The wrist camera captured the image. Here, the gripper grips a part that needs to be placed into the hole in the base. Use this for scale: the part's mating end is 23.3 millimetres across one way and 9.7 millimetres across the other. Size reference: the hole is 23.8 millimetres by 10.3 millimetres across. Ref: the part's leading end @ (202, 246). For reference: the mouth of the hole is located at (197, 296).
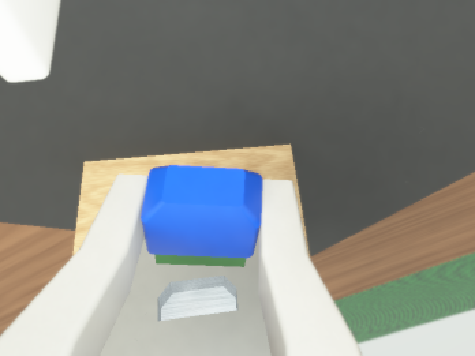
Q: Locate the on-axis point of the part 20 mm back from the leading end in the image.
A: (203, 218)
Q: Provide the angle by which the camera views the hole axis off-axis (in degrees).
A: 14 degrees
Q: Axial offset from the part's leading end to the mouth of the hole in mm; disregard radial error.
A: Can't tell exactly when looking along the axis: roughly 14 to 32 mm. A look from the side would settle it.
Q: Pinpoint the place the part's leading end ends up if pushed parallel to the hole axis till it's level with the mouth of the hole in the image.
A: (204, 276)
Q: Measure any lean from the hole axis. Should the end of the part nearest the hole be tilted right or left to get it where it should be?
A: right
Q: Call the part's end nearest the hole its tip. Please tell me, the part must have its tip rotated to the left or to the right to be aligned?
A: To the right.
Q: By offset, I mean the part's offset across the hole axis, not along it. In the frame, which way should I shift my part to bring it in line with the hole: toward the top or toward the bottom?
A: bottom
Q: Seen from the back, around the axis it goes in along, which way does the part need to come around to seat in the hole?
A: Counterclockwise
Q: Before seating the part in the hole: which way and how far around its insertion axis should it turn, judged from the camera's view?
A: counterclockwise 8°
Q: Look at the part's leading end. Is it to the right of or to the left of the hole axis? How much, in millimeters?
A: right, 1.5 mm
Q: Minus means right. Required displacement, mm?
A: 1.5 mm
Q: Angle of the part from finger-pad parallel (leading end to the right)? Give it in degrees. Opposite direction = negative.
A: -2
